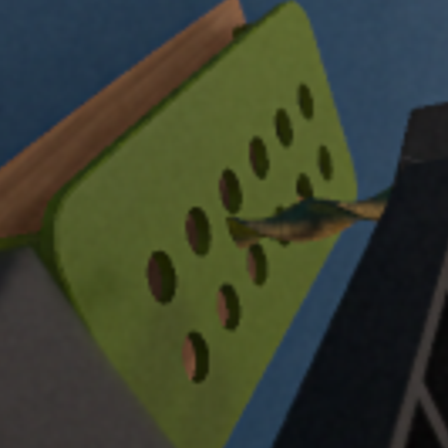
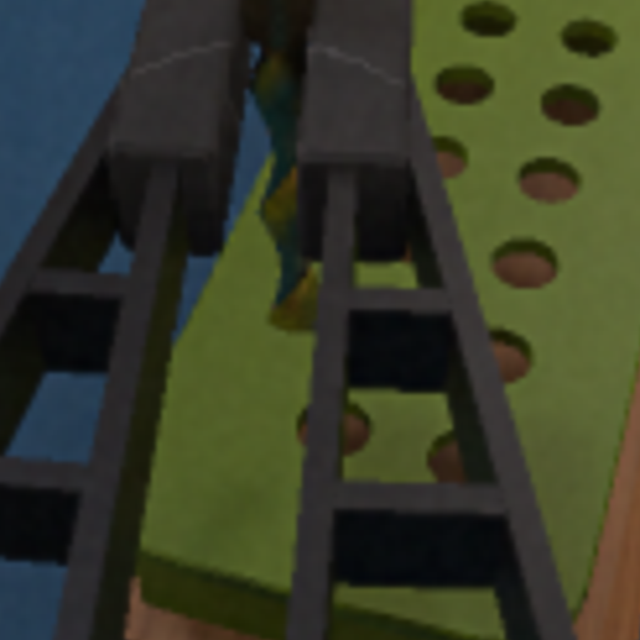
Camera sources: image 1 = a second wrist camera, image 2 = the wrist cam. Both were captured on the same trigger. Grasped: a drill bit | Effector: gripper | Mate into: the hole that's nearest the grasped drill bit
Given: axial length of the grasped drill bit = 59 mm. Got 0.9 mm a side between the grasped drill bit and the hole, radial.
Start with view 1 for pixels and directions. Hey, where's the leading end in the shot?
(234, 233)

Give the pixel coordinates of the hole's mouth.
(162, 277)

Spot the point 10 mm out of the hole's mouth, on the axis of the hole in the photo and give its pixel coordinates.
(227, 268)

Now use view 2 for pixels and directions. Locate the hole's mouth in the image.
(334, 427)

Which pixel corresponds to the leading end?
(296, 322)

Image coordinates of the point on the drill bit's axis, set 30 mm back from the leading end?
(281, 59)

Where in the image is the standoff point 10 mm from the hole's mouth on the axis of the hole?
(332, 361)

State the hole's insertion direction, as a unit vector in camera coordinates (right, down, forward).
[0.01, 0.80, 0.60]

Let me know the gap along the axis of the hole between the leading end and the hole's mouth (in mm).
11.9 mm

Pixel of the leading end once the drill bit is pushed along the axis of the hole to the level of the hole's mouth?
(300, 402)

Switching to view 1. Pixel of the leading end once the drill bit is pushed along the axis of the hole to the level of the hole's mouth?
(157, 244)

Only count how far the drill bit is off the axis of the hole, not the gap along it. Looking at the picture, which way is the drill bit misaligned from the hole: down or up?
Up

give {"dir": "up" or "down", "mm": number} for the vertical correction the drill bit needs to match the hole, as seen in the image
{"dir": "down", "mm": 4.3}
